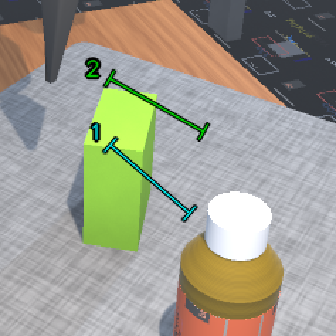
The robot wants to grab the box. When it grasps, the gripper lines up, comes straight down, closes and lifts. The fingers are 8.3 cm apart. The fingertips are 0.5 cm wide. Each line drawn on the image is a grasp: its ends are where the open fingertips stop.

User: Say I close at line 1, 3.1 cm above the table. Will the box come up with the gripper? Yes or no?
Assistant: No
